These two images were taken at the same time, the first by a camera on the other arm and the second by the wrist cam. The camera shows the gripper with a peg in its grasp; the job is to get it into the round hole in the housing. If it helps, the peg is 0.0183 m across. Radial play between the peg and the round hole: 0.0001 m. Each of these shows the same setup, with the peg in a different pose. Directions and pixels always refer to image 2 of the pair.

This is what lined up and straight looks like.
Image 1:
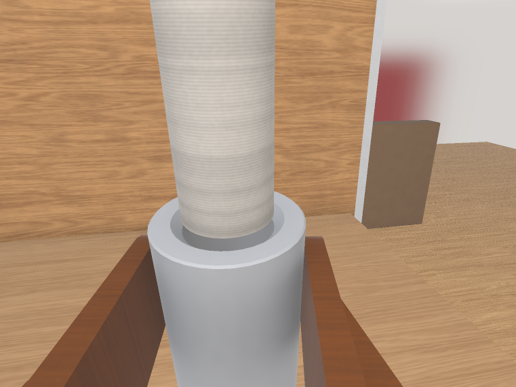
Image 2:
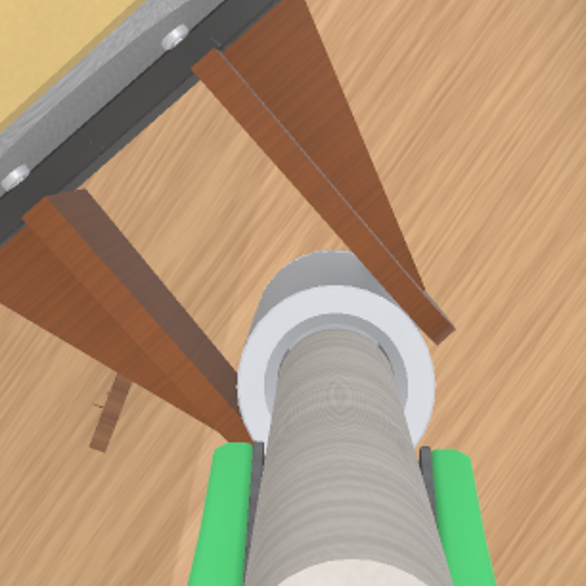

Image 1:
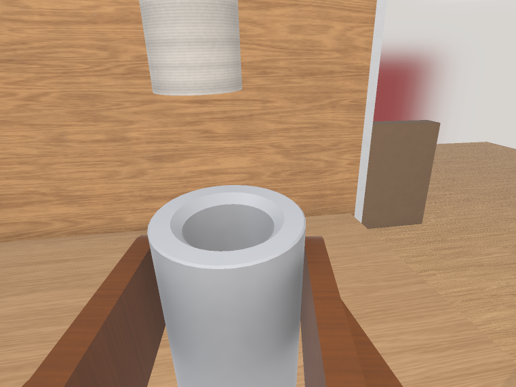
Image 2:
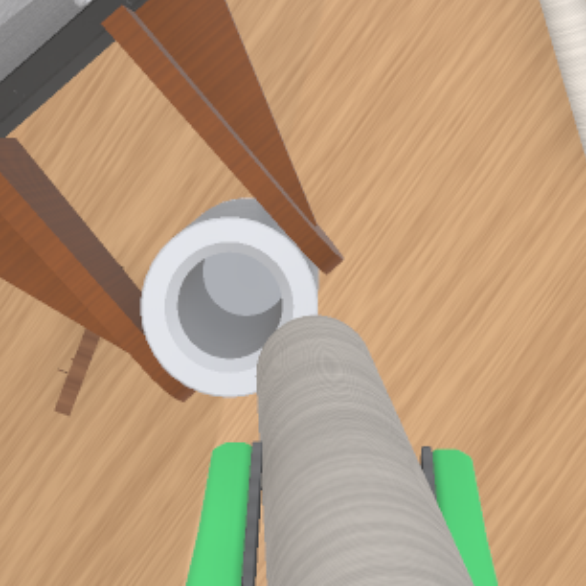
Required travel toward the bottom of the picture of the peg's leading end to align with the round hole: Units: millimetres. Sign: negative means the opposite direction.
-7

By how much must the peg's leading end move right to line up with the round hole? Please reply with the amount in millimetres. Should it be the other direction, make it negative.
-15

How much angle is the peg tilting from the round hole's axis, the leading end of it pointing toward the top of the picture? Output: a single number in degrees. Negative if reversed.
3
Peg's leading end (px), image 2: [314, 374]
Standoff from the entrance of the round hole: 22 mm

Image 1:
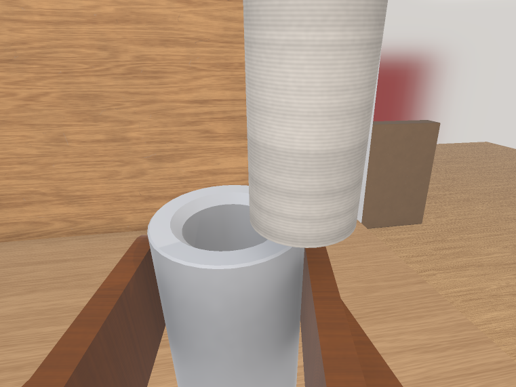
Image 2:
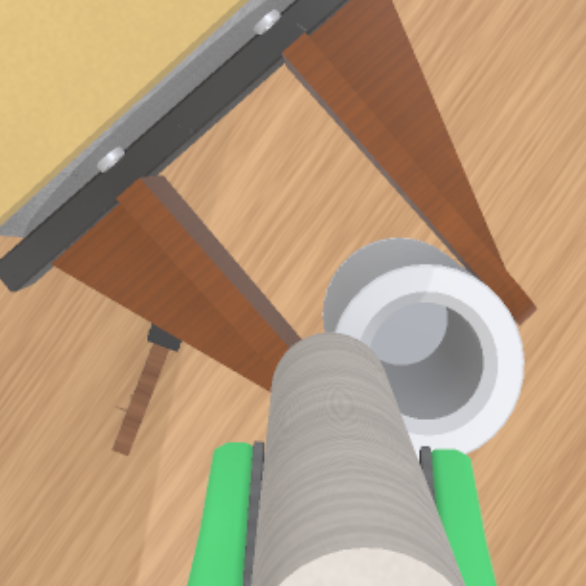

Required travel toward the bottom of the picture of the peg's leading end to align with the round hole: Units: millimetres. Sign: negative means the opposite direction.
-4

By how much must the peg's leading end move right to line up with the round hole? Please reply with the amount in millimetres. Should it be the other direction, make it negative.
16

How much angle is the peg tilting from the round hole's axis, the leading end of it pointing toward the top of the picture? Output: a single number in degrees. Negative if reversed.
0
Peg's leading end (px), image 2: [330, 392]
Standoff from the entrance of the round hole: 5 mm

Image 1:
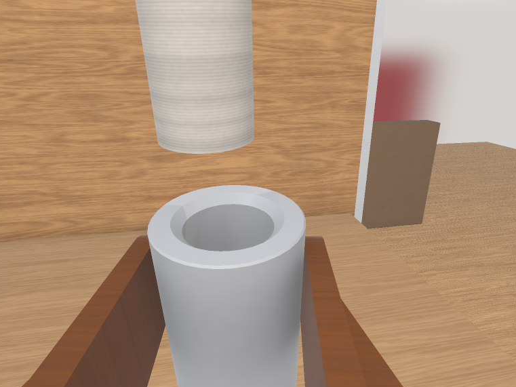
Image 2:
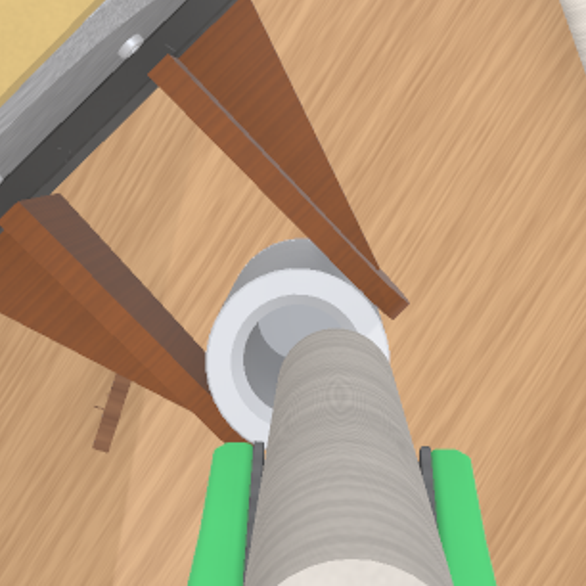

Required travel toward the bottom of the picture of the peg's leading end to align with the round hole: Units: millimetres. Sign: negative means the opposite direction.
-1

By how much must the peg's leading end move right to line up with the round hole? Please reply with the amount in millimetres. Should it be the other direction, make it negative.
-6

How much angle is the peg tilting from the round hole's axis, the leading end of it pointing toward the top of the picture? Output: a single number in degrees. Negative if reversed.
0
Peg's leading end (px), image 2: [336, 387]
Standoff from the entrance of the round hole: 15 mm
